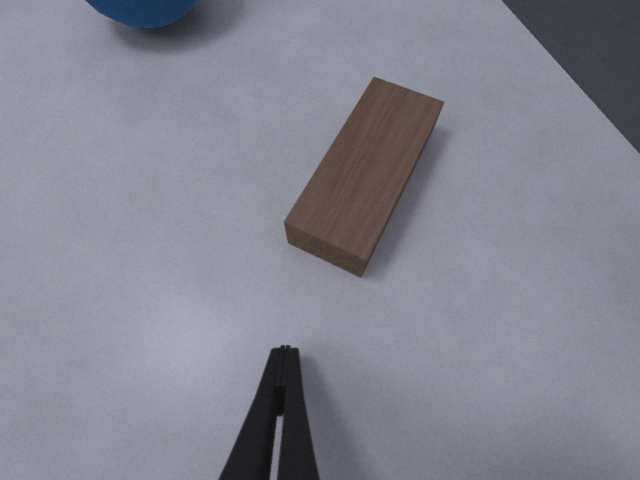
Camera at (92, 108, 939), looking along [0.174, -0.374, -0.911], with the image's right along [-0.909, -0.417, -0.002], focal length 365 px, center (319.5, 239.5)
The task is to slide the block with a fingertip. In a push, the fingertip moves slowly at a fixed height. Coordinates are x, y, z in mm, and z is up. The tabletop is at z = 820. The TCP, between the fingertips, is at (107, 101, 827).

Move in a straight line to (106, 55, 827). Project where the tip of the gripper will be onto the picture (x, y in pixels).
(347, 232)

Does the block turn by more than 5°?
No
